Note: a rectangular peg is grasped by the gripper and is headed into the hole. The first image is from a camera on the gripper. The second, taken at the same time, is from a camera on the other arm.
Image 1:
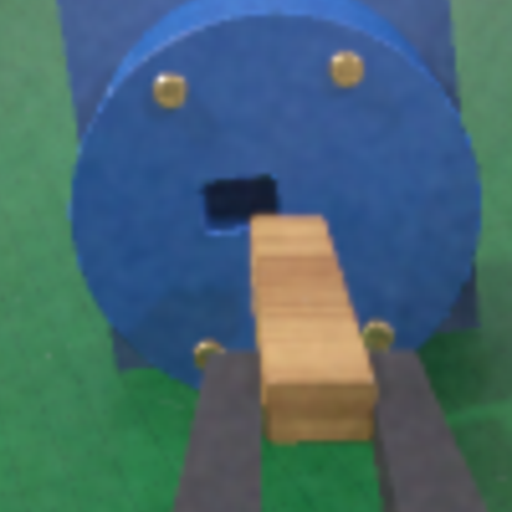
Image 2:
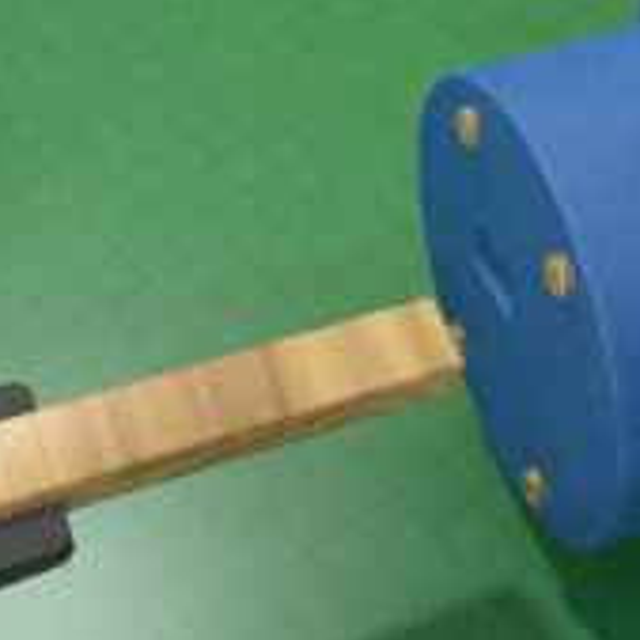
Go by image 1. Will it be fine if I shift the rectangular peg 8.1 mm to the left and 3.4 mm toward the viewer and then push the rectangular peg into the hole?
No. Tilt the rectangular peg's rear end 3.5° away from the viewer, pivoting on its tip. Turn it 7.3° anticlockwise, as seen from its rear end. Then make that move, and slide it straight in.
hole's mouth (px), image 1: (240, 204)
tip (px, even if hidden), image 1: (287, 241)
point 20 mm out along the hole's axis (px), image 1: (239, 239)
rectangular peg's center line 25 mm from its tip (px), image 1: (295, 281)
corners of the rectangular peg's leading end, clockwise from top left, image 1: (252, 220), (322, 219), (321, 261), (252, 262)
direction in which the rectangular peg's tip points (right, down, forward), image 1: [-0.03, -0.12, 0.99]
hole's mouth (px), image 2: (492, 269)
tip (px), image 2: (445, 343)
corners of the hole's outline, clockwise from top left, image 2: (476, 218), (512, 281), (508, 320), (473, 258)
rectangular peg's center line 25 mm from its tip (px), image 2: (289, 390)
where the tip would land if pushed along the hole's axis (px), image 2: (511, 323)
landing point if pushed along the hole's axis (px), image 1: (286, 222)
